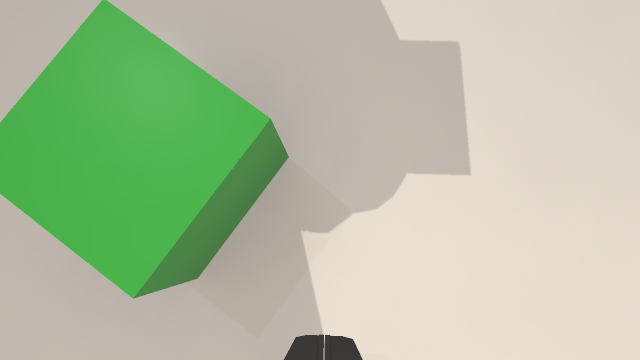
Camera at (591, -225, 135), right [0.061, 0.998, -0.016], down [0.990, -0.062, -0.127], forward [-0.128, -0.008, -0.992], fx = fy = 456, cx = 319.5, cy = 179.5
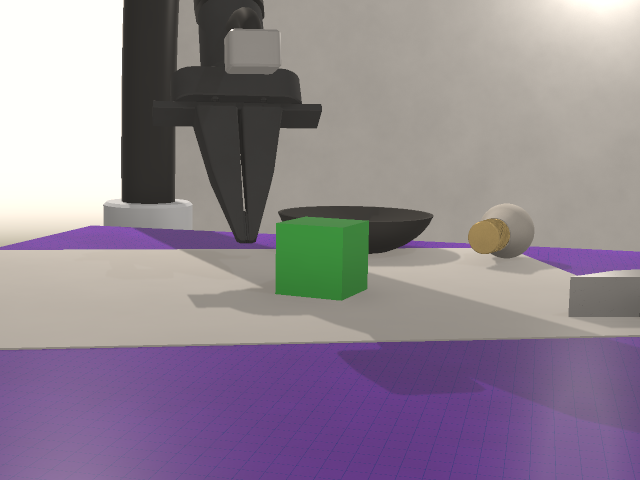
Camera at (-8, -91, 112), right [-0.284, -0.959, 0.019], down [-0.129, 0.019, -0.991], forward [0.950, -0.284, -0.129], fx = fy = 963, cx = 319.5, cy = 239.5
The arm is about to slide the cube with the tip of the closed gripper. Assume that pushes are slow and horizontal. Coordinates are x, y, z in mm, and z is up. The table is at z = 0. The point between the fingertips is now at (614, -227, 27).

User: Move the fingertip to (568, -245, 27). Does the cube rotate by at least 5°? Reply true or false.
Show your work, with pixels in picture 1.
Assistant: The push goes from (324, 341) to (235, 150).
In picture 1, it goes mostly up.
The center of mass is at (158, 160). Projected to the push's height, it's at (151, 157).
The push's line passes right of the center of mass.
Pushing up, right of the center of mass, turns it counterclockwise.
Answer: true

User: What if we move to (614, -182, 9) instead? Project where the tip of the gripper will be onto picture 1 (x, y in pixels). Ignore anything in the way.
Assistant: (490, 314)

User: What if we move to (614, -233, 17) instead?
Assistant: (299, 332)

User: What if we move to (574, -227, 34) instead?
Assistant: (313, 164)

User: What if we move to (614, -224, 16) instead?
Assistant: (335, 331)
